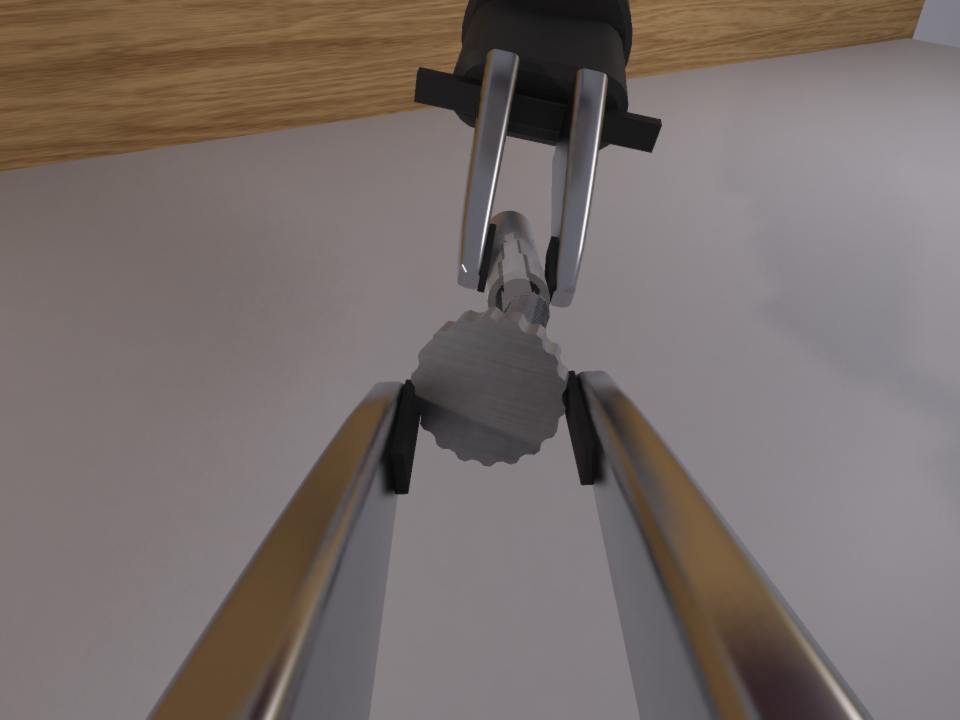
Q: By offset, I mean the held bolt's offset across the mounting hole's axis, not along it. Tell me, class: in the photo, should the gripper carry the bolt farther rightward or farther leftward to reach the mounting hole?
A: It should carry it farther leftward.

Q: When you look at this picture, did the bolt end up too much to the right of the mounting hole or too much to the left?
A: right

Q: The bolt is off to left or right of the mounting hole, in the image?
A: Right

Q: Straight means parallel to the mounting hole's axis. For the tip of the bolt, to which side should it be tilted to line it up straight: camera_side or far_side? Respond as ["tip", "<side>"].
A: ["tip", "camera_side"]

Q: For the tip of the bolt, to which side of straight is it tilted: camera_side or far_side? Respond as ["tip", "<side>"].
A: ["tip", "far_side"]

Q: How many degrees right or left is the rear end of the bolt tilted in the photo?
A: 8.6° left.

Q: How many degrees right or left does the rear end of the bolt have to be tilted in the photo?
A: 8.6° right.

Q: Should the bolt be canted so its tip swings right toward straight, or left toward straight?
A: Left
